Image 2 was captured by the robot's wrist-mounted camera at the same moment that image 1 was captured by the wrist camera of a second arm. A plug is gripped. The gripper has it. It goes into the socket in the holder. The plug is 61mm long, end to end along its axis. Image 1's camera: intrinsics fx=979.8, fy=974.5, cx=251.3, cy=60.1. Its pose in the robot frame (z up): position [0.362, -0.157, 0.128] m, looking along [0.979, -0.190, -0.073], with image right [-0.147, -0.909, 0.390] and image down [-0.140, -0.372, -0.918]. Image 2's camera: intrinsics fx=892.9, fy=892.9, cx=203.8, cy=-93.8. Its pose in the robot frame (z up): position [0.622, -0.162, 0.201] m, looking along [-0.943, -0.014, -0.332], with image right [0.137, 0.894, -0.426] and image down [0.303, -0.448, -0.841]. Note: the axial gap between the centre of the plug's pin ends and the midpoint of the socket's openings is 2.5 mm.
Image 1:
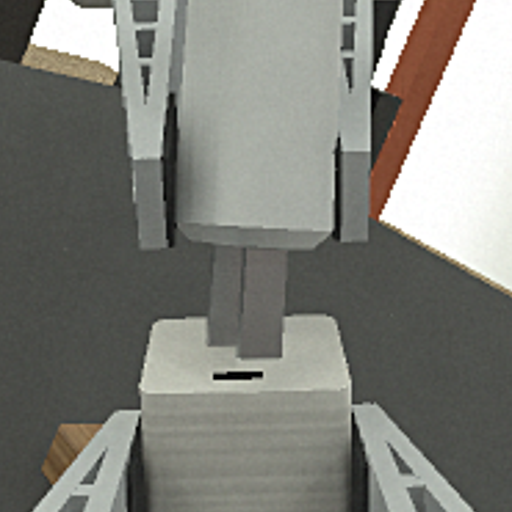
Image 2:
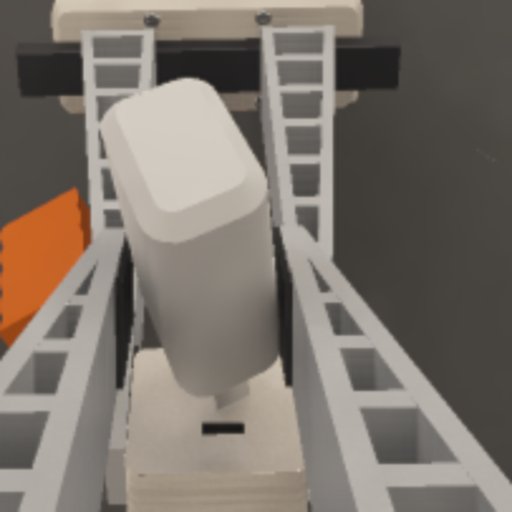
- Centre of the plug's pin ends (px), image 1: [241, 353]
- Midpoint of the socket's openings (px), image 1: [237, 356]
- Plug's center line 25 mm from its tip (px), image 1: [251, 182]
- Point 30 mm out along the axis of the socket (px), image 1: [233, 163]
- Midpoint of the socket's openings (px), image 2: [222, 396]
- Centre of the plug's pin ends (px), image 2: [217, 366]
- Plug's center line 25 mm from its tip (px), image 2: [203, 287]
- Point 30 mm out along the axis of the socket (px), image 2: [219, 254]
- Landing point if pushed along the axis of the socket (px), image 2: [217, 377]
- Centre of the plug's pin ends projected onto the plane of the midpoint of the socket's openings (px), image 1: [242, 369]
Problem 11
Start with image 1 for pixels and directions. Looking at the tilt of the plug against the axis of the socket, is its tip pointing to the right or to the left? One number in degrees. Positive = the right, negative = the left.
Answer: -5
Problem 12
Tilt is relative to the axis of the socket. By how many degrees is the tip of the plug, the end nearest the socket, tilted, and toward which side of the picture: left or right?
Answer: 5° to the left
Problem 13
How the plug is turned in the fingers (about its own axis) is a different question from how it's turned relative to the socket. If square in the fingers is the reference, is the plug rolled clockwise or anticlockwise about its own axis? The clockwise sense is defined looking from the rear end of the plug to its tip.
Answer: Anticlockwise
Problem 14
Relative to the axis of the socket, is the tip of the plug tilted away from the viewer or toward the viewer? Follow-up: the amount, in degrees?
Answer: 17 deg toward
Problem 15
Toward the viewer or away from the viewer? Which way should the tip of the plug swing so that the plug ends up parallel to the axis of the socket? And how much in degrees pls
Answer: 17 deg away
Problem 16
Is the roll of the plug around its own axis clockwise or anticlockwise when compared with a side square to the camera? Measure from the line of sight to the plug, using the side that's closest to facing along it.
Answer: Anticlockwise
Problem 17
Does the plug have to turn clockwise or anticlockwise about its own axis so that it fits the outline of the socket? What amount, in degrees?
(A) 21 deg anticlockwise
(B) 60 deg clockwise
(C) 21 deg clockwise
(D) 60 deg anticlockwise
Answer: C
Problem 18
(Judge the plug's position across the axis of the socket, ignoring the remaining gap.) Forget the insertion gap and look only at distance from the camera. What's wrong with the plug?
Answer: Too close to the camera.
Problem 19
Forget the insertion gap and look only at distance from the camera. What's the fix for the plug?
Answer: Move it away from the camera.
